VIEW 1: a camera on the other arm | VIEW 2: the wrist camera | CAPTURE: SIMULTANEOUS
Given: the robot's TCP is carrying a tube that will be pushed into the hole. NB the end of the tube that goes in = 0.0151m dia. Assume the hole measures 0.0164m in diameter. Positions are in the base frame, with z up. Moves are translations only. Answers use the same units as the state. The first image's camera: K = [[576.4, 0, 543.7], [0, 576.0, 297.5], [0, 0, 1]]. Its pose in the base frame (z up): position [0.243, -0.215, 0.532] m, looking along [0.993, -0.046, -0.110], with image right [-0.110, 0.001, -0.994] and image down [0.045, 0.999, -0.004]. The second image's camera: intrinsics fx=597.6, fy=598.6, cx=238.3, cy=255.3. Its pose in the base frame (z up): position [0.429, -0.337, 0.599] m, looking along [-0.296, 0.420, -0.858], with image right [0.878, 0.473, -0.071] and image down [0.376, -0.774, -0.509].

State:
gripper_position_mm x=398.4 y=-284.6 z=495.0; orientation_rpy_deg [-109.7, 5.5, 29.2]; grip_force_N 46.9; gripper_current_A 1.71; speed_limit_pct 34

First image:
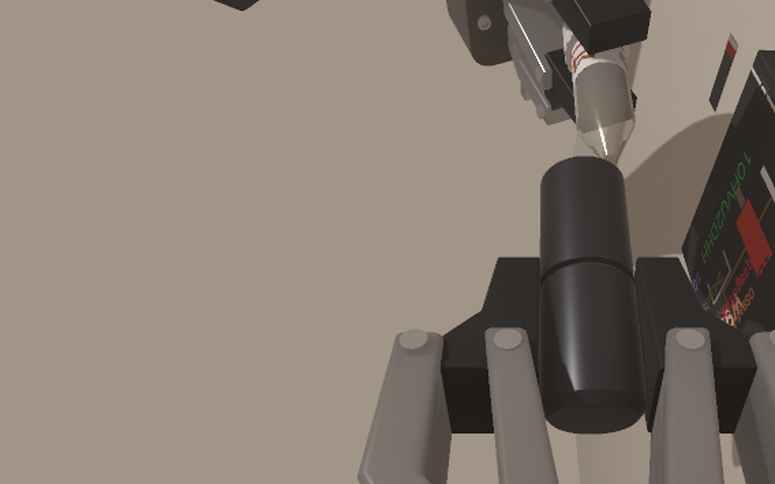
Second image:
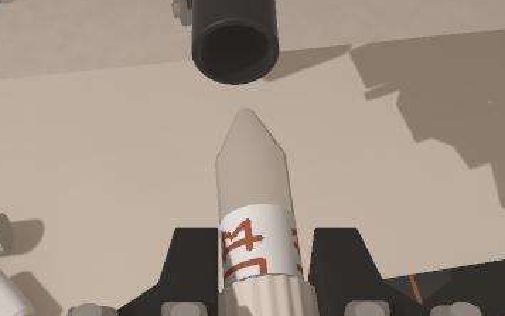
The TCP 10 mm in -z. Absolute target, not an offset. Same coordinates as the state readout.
x=398.4 y=-284.6 z=485.0

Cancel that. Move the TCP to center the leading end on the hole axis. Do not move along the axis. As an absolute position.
x=397.4 y=-285.6 z=502.4

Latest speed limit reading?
34%
